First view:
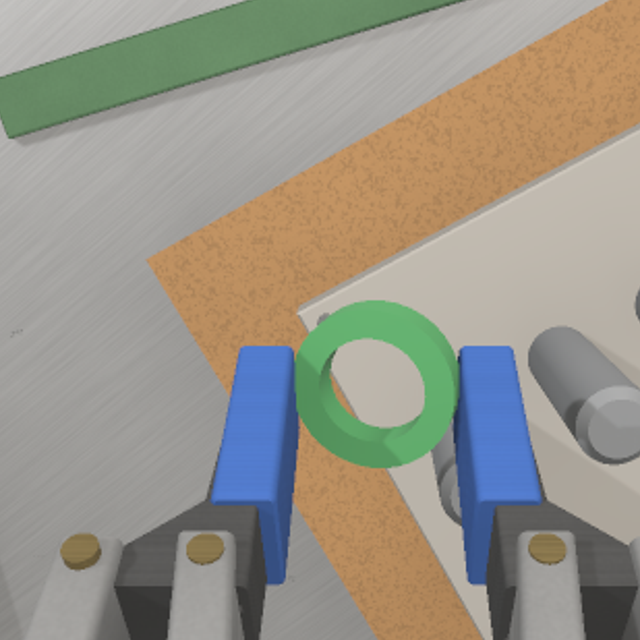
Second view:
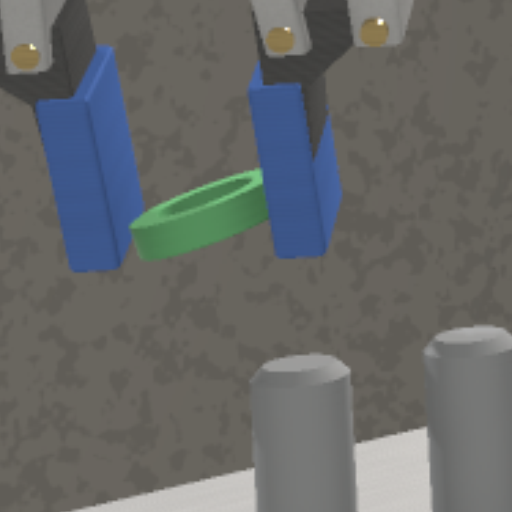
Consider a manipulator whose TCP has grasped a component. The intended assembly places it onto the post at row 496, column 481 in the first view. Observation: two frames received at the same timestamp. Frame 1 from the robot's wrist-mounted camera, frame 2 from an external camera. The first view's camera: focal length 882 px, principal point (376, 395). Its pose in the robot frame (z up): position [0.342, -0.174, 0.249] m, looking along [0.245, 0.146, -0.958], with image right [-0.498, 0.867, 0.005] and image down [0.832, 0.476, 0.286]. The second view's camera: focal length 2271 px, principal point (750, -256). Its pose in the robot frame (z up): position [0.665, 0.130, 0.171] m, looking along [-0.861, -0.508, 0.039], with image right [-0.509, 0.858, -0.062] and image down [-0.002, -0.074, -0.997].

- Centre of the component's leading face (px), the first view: (380, 378)
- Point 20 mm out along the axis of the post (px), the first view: (495, 543)
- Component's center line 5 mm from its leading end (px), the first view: (373, 389)
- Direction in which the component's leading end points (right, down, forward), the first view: [0.25, -0.35, 0.90]
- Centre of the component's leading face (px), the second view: (216, 229)
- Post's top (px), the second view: (299, 363)
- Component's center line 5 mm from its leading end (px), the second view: (206, 202)
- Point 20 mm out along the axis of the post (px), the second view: (292, 236)
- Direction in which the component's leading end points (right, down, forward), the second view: [0.32, 0.95, 0.03]
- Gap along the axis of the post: 17 mm
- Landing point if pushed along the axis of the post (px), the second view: (221, 331)
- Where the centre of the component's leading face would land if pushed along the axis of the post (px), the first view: (379, 353)

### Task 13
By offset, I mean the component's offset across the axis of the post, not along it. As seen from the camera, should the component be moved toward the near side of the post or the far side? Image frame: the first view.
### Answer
far

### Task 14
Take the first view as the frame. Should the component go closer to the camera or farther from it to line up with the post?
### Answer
Farther

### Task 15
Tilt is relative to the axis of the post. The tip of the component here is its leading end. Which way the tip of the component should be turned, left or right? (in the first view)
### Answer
It should be turned to the left.

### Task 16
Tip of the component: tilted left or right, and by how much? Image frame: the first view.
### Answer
Right by 16°

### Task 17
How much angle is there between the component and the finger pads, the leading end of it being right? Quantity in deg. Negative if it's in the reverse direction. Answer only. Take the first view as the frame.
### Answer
15

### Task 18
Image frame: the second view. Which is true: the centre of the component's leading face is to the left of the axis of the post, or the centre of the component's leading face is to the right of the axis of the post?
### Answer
Left
